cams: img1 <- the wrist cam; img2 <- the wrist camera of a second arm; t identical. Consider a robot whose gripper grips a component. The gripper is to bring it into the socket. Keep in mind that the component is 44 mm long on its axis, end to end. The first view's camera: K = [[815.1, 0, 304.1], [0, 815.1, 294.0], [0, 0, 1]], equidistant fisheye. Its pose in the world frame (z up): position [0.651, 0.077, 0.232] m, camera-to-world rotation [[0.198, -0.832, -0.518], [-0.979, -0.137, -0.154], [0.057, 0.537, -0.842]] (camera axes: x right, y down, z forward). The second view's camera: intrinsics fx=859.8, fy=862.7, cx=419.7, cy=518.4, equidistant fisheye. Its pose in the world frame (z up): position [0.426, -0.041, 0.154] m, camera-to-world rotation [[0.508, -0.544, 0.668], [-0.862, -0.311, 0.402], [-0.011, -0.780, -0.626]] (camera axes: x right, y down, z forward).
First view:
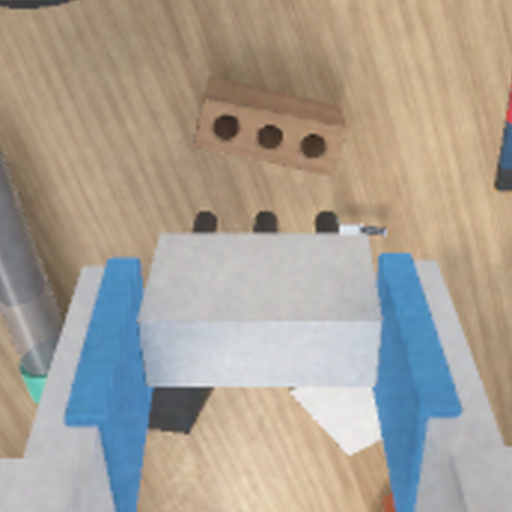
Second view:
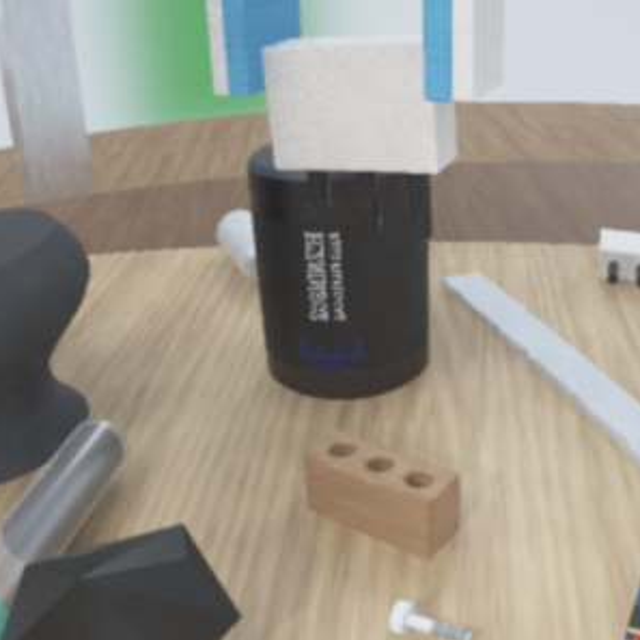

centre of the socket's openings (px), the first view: (270, 137)
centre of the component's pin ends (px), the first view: (266, 221)
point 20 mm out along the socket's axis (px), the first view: (271, 167)
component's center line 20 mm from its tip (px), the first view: (263, 274)
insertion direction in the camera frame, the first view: [-0.06, -0.54, 0.84]
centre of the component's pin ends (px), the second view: (371, 232)
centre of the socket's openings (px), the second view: (379, 462)
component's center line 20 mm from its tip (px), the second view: (364, 146)
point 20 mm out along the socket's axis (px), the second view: (376, 394)
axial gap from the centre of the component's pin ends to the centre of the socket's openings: 58.8 mm
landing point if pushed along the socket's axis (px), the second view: (380, 449)
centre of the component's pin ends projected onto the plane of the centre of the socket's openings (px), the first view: (262, 118)

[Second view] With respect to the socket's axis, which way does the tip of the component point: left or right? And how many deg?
2 degrees right

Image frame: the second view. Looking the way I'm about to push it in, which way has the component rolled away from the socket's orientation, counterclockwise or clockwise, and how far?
Counterclockwise, 14°.

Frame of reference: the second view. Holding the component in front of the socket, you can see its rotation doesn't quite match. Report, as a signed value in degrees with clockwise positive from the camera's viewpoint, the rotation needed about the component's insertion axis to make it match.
+14 degrees

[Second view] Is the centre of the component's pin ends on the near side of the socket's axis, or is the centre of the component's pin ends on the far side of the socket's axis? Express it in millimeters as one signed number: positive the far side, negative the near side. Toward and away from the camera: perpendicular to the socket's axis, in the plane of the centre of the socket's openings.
5.7

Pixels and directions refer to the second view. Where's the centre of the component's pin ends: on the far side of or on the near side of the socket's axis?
far side

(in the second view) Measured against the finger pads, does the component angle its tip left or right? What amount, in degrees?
2 degrees right

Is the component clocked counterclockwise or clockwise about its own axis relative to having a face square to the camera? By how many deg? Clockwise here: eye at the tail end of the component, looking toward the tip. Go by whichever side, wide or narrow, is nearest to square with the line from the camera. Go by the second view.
24 degrees clockwise

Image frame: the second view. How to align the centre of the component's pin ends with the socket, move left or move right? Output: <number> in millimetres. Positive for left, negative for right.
0.4
